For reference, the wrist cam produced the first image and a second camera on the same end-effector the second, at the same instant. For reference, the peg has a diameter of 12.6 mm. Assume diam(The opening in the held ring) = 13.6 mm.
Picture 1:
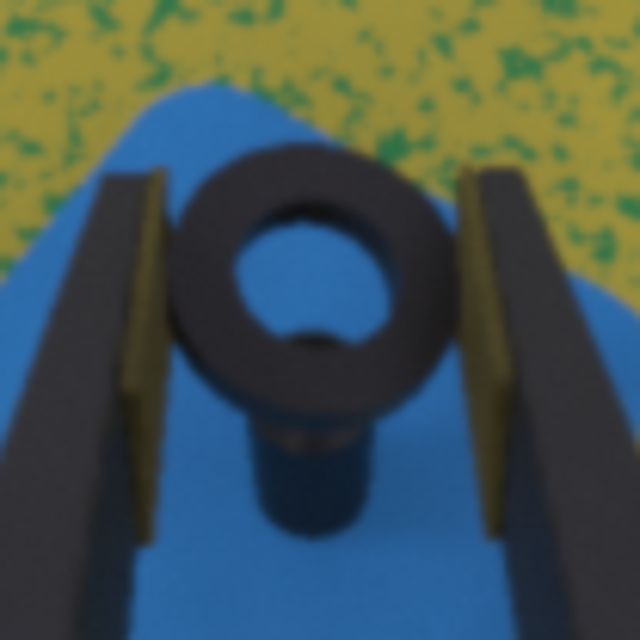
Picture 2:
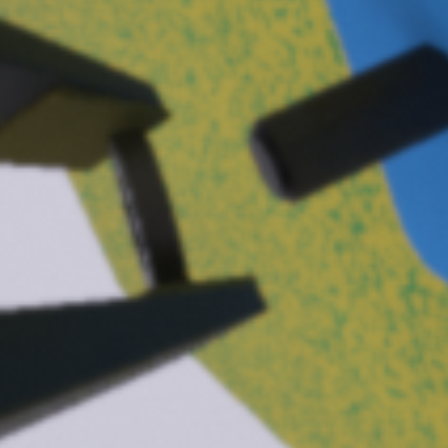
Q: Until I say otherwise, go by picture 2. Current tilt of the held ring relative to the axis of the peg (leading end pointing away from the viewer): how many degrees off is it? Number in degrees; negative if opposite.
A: -2
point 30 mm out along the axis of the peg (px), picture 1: (308, 228)
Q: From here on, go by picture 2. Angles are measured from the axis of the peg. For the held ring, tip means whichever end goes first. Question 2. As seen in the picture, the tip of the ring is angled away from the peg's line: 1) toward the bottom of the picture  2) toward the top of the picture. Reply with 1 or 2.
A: 1
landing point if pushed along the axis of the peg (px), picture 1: (310, 364)
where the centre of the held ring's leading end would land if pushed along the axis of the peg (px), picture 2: (262, 170)
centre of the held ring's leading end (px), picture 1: (309, 296)
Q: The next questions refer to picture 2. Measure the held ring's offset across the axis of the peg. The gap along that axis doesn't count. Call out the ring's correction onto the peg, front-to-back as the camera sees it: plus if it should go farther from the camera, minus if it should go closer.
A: -2 mm
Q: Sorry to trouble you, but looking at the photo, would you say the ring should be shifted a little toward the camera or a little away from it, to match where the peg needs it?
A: toward
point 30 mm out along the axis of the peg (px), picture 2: (58, 262)
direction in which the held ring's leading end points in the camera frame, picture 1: [-0.23, 0.48, 0.85]
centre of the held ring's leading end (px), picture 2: (166, 215)
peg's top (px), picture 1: (310, 384)
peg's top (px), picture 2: (264, 166)
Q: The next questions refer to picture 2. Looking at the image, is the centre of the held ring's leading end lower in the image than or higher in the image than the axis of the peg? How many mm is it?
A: 0 mm
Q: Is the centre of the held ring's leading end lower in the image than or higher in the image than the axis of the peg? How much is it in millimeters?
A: 0 mm
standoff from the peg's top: 14 mm
